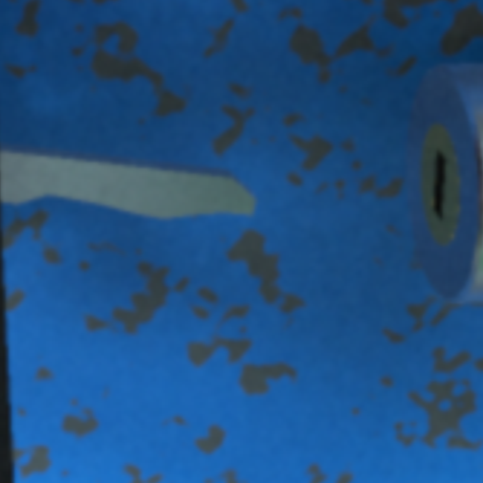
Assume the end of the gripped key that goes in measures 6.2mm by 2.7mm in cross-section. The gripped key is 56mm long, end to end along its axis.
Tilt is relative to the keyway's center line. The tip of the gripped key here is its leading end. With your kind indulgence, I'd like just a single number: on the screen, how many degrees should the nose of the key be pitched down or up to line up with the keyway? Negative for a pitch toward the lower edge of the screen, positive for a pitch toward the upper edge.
+9°
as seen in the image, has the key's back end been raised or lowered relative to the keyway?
it's been raised.
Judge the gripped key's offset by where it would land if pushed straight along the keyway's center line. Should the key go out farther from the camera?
No
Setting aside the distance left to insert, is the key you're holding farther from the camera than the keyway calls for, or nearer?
Farther
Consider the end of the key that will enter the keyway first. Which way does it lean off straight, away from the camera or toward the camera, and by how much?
Away from the camera, 4°
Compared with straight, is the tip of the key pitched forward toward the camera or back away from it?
The tip is pitched back away from the camera.
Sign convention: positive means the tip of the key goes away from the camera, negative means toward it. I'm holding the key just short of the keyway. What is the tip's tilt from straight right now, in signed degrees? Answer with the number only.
4
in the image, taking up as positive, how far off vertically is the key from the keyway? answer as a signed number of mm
-1.0 mm
